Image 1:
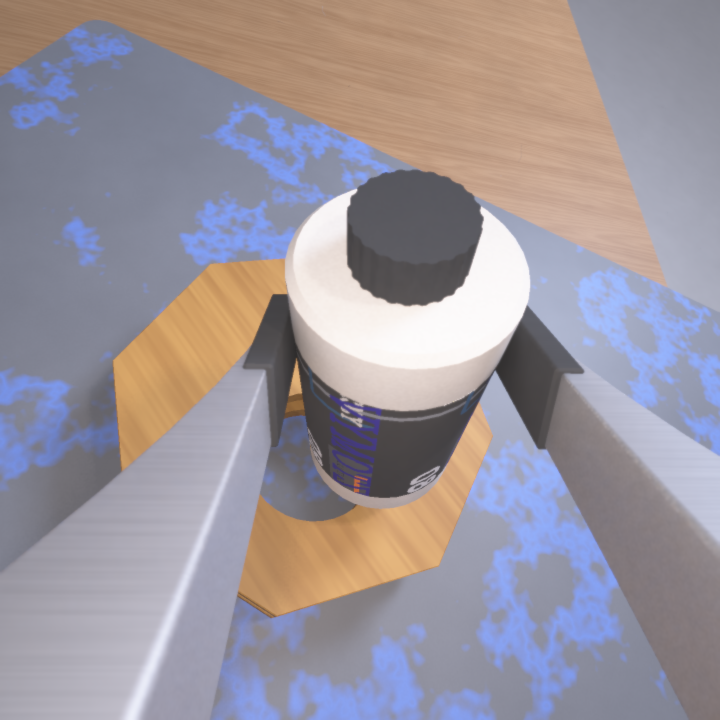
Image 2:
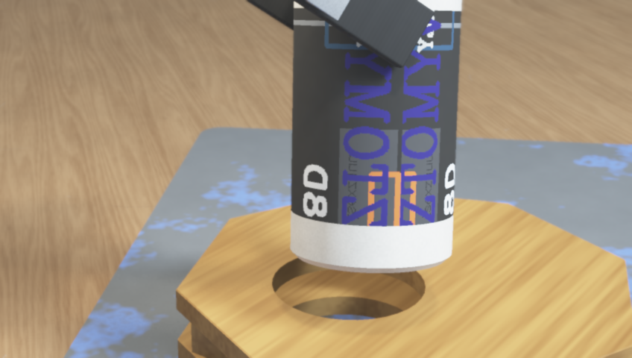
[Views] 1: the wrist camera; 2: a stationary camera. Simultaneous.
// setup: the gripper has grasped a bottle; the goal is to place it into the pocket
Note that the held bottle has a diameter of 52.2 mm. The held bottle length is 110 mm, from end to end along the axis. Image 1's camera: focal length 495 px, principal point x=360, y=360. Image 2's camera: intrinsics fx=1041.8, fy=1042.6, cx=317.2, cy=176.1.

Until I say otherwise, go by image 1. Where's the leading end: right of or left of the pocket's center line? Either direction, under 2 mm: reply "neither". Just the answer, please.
right

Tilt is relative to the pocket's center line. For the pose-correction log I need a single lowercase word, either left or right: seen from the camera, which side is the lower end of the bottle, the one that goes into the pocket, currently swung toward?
right

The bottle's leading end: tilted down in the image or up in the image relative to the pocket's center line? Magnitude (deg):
4 degrees down

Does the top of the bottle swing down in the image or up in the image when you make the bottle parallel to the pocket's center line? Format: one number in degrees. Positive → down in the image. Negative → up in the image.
4
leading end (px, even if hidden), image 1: x=379, y=440
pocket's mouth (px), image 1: x=314, y=452
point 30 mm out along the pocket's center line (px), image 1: x=327, y=427
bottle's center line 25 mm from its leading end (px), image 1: x=384, y=411
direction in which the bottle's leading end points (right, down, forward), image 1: [-0.03, 0.53, 0.85]
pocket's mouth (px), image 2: x=348, y=282
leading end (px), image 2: x=370, y=254
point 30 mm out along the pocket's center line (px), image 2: x=351, y=203
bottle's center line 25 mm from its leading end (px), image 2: x=372, y=178
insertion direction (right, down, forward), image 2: [-0.02, 0.93, 0.36]
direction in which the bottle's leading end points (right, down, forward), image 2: [-0.02, 0.99, 0.15]
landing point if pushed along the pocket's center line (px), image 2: x=368, y=311
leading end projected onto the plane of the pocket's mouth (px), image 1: x=366, y=457

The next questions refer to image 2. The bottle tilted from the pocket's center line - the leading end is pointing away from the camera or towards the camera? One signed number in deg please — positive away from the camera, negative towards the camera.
-12

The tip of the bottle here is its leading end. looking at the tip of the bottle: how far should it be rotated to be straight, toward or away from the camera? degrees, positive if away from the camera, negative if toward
+12°
